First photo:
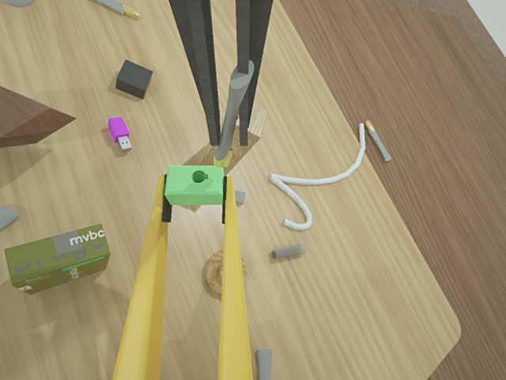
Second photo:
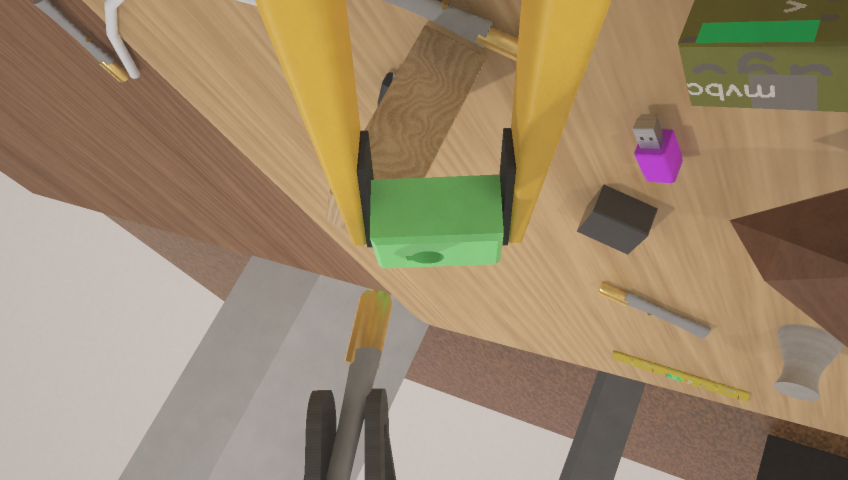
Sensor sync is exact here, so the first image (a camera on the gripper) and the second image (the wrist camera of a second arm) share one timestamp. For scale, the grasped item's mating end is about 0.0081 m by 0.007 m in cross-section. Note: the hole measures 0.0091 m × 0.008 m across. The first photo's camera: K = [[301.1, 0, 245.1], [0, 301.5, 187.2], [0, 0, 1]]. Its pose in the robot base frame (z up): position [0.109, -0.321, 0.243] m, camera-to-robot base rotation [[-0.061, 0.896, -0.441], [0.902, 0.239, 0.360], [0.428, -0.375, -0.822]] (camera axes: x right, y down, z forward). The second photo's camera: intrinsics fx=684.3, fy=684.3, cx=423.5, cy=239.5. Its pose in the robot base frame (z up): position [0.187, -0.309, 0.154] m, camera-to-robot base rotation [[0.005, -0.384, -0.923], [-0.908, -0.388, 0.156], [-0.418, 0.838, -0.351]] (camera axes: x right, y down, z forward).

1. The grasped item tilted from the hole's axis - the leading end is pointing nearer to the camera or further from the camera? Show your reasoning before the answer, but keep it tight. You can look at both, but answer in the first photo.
Leading end at (219, 163)
50 mm back along its center line: (234, 103)
If it were straight, that would be at (208, 96)
The difference has a component of 10.4 px nearer to the camera
At about 2.07 px/mm, that's 10.4 / 2.07 = 5.0 mm
Its rear end leans asin(5.0 / 50) = 6° that way, so its leading end points further from the camera
Answer: Further
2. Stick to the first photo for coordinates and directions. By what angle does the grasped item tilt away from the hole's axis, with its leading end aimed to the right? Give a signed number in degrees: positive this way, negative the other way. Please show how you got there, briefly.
Leading end at (219, 163)
50 mm back along its center line: (234, 103)
If it were straight, that would be at (208, 96)
The difference has a component of 23.4 px to the right
At about 2.64 px/mm, that's 23.4 / 2.64 = 8.9 mm
Its rear end leans asin(8.9 / 50) = 10° that way, so its leading end points to the left
Answer: -10
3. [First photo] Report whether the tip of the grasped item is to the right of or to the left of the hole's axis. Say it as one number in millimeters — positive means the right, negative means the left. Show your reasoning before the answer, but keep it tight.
Leading end at (219, 163), hole at (198, 176)
Gap along the axis ≈ 7.6 mm
Pushed straight in, it lands at (220, 170)
Its miss has a component of 22.9 px to the right
Scale that way ≈ 1.83 px/mm
Offset = 22.9 / 1.83 = 12.5 mm
Answer: 12.5
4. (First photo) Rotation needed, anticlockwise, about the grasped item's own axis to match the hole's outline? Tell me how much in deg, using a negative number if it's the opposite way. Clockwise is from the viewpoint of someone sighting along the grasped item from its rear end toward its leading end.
23
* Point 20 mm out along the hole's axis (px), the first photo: (192, 157)
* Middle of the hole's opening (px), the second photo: (427, 257)
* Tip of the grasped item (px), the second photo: (380, 294)
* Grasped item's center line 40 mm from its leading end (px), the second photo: (341, 463)
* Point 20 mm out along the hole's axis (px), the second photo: (429, 338)
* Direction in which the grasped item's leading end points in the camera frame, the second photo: [0.18, -0.89, 0.42]
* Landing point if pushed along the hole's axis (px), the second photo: (380, 265)
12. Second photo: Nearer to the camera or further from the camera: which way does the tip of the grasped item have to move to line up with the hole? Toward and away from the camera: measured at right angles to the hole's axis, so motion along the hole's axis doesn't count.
Nearer
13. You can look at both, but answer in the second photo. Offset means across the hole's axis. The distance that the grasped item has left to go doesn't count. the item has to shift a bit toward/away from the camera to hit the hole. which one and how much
toward, 4.9 mm
